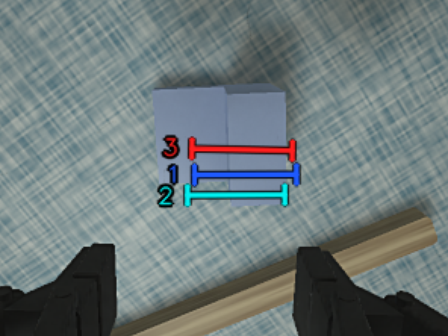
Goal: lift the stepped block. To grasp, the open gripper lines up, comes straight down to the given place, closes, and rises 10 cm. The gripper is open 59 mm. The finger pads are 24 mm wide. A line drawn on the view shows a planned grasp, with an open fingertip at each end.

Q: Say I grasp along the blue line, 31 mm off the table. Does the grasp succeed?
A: Yes
